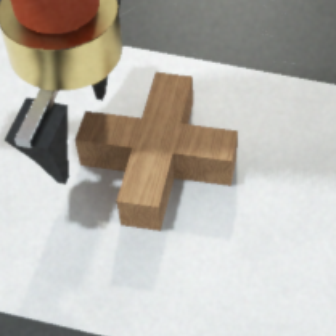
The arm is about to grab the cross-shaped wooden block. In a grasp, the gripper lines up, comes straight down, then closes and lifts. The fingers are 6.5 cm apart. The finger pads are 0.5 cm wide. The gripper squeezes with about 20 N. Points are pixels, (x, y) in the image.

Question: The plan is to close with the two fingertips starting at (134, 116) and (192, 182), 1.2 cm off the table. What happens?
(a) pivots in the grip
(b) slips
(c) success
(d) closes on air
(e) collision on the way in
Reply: c
